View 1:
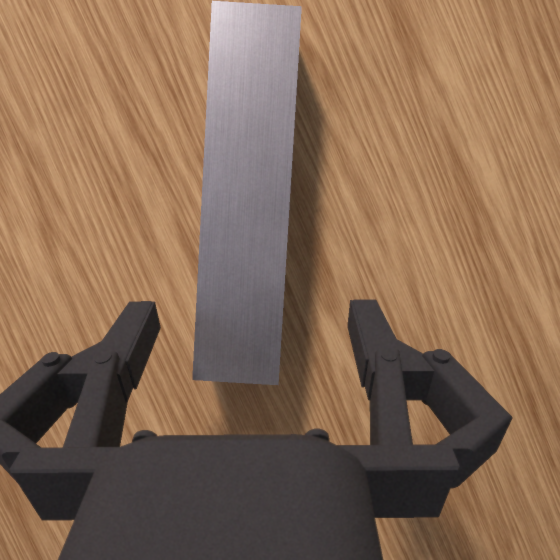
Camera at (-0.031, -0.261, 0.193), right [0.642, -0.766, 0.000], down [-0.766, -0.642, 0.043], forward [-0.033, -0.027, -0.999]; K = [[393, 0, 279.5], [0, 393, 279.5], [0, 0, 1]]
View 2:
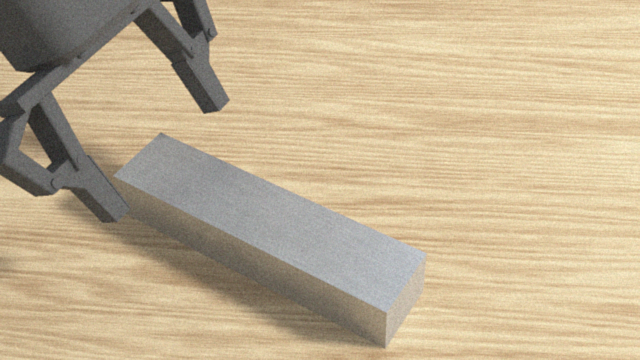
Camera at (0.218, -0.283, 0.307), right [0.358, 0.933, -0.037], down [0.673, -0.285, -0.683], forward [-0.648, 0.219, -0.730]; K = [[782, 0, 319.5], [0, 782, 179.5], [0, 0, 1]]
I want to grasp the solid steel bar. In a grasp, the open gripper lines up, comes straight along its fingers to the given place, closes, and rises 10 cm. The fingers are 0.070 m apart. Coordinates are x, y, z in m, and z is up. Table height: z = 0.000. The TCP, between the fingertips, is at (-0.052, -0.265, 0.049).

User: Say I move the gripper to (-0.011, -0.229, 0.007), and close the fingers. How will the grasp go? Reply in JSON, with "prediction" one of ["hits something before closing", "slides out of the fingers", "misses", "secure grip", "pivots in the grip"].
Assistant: {"prediction": "secure grip"}

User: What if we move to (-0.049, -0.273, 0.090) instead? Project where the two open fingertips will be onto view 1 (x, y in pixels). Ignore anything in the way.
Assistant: (137, 344) and (403, 342)

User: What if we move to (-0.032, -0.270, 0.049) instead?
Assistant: (203, 280) and (394, 279)
